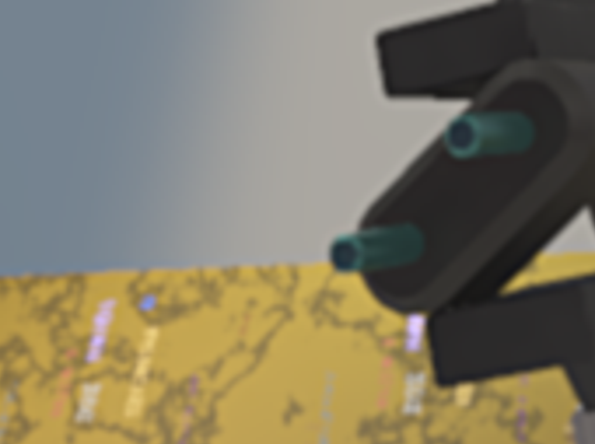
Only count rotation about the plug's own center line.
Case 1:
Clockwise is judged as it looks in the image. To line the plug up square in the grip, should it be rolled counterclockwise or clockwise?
clockwise

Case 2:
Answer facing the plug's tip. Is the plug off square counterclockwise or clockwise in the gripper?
counterclockwise

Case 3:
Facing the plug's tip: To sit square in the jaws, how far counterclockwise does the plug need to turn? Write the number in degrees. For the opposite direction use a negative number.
-30
